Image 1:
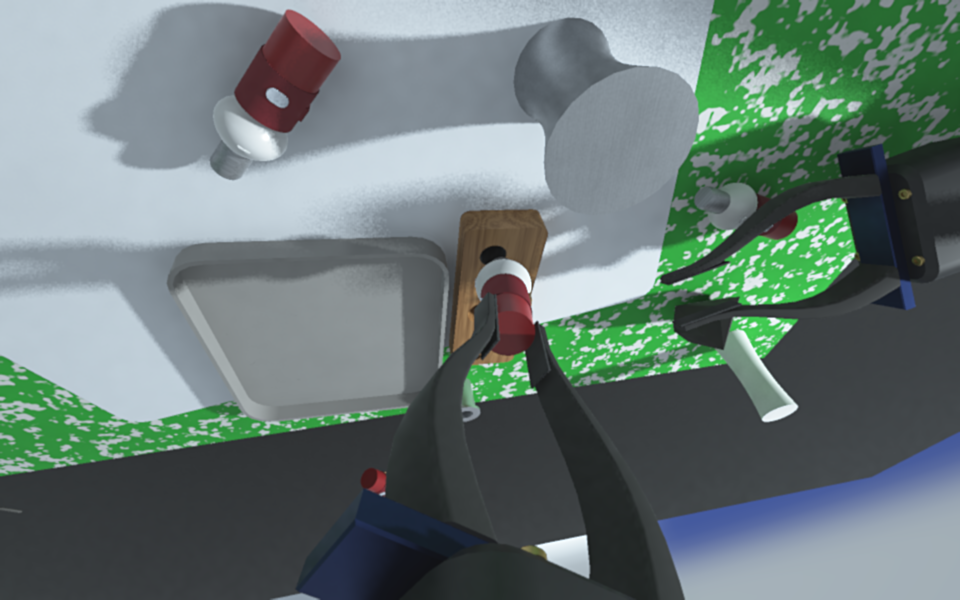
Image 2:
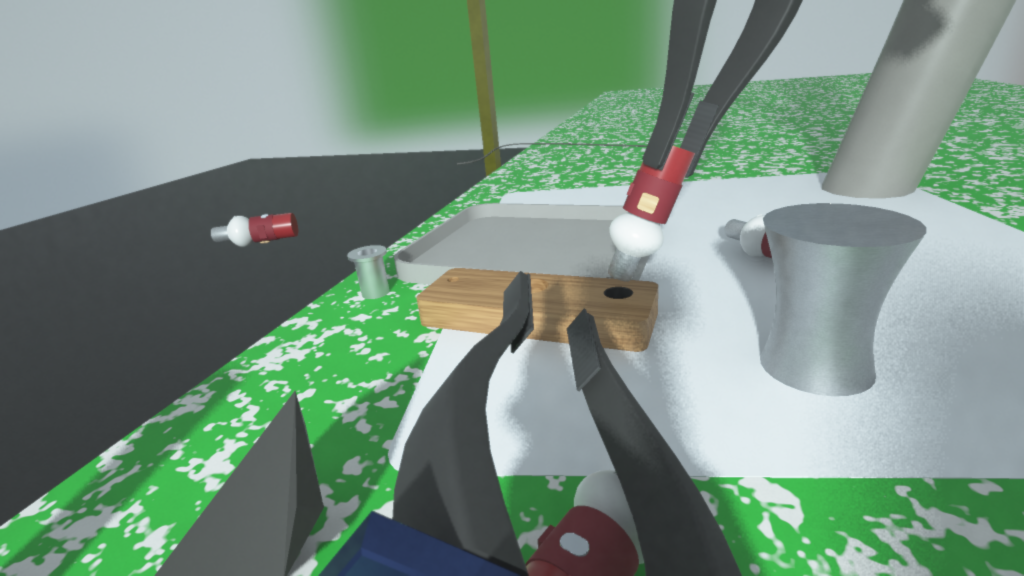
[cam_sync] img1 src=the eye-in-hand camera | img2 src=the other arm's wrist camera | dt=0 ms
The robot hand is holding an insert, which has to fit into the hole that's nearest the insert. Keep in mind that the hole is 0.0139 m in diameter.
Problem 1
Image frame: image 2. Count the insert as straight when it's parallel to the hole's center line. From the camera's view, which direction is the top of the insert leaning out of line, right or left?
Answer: Right
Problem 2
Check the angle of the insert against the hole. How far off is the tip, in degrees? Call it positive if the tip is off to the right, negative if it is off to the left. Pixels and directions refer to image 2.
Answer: -22°
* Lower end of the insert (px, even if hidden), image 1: (501,267)
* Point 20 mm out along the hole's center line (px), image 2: (617,256)
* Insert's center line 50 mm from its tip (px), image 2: (658,180)
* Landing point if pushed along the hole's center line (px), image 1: (497,254)
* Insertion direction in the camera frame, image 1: [-0.18, -0.74, 0.65]
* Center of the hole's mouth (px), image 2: (618,292)
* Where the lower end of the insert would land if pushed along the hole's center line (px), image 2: (618,294)
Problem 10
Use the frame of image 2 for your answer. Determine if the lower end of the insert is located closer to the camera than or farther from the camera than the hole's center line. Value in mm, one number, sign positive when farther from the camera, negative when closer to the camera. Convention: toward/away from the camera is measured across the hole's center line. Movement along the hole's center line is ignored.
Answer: -2
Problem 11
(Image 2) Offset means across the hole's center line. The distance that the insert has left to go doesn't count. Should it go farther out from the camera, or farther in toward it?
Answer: Farther out from the camera, 2 mm.
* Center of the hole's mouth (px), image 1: (493,255)
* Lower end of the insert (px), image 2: (618,276)
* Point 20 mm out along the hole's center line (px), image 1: (500,282)
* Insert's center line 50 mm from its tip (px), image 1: (506,313)
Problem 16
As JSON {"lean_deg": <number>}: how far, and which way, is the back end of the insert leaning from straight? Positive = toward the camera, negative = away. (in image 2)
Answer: {"lean_deg": -8}
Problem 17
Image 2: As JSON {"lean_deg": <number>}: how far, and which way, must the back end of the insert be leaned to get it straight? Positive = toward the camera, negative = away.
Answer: {"lean_deg": 8}
